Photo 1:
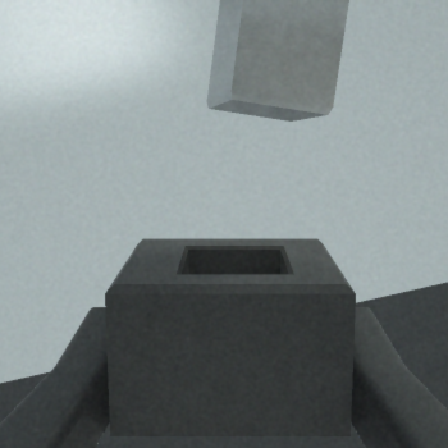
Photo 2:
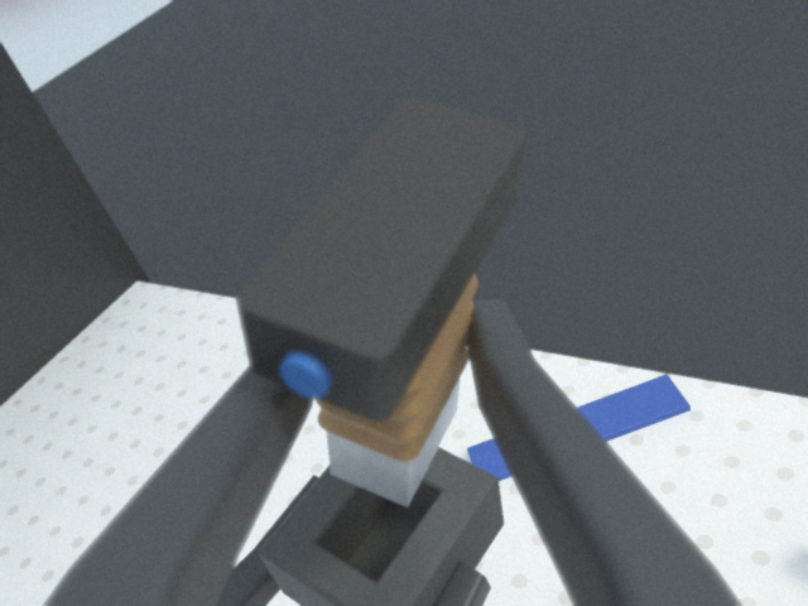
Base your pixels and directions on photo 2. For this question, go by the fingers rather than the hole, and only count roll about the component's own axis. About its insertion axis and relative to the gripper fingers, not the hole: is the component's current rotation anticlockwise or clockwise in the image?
clockwise
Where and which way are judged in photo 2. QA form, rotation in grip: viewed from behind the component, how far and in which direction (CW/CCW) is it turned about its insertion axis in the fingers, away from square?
25° CW
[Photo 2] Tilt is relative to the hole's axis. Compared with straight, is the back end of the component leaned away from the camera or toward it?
Toward the camera
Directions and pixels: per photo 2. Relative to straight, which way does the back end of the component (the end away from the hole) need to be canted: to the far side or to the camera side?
Far side
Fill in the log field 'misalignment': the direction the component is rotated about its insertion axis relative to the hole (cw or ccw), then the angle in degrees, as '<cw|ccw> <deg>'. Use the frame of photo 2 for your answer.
ccw 10
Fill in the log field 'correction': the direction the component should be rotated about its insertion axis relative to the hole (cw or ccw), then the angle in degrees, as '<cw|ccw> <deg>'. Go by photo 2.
cw 10
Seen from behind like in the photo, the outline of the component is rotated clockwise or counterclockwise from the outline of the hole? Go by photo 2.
counterclockwise
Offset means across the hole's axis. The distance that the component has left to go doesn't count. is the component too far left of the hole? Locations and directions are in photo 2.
no
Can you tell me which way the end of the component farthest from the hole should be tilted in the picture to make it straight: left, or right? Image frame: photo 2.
Left
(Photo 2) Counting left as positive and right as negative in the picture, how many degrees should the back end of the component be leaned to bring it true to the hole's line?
9°
